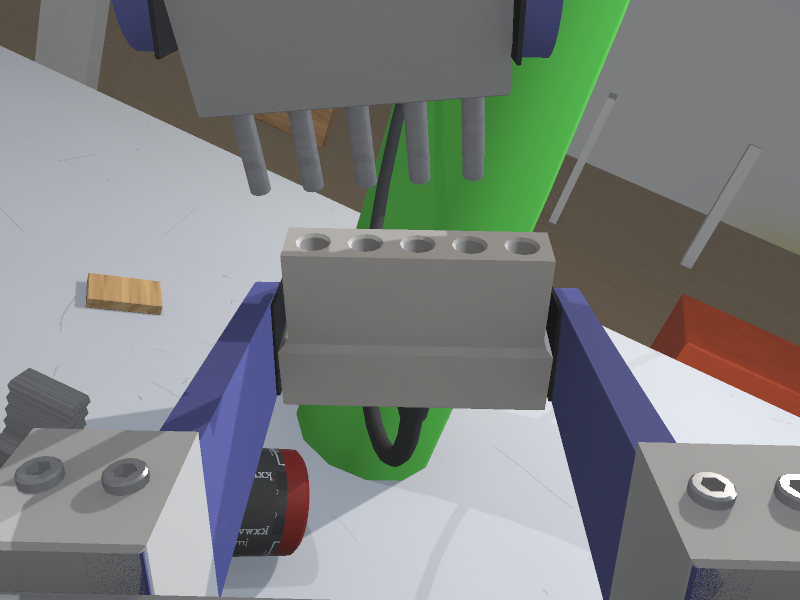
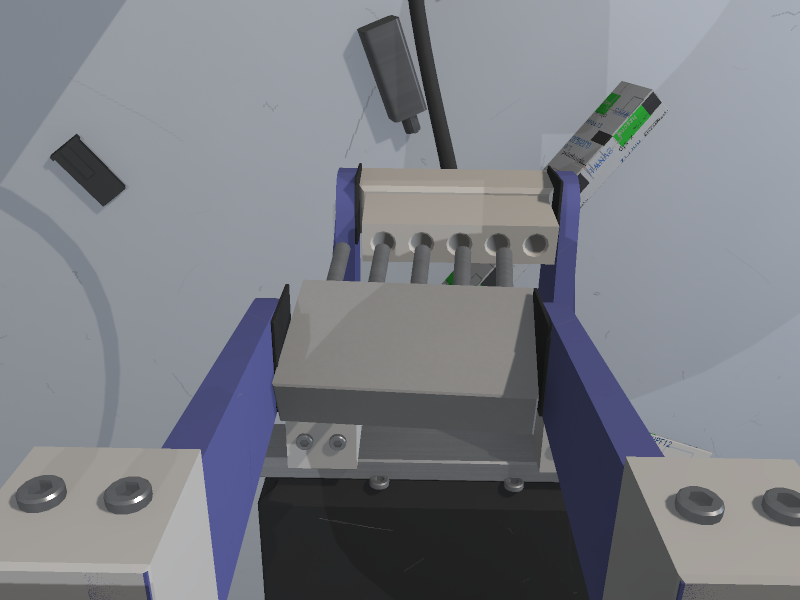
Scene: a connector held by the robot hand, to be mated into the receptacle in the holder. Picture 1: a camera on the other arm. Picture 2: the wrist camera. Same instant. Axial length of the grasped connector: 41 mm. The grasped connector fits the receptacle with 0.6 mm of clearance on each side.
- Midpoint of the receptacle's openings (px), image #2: [459, 244]
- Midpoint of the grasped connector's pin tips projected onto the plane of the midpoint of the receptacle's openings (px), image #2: [422, 231]
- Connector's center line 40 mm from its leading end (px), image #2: [404, 406]
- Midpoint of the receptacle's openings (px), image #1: [417, 243]

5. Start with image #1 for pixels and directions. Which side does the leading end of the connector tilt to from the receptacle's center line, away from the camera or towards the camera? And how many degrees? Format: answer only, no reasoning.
Away, 11°

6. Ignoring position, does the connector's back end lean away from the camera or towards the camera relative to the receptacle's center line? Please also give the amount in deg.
Towards, 11°

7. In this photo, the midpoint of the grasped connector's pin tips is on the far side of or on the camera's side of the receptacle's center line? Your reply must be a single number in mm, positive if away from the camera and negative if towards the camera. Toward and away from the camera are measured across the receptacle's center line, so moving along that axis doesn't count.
+3

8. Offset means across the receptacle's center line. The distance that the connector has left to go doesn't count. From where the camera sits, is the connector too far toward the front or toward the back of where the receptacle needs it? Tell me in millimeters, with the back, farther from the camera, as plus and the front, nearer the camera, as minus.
+3 mm
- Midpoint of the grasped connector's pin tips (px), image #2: [422, 251]

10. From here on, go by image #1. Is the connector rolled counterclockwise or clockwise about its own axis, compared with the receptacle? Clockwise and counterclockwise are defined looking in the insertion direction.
Counterclockwise
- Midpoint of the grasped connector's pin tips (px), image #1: [366, 182]
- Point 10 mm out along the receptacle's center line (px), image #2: [462, 266]
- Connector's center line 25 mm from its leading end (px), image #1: [345, 19]
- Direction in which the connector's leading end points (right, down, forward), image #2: [0.09, -0.66, 0.74]
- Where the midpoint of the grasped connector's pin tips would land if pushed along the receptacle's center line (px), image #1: [367, 233]
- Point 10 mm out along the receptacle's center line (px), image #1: [419, 184]

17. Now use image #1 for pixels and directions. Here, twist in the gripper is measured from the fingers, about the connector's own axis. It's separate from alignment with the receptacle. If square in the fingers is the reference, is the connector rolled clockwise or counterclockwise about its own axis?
Counterclockwise
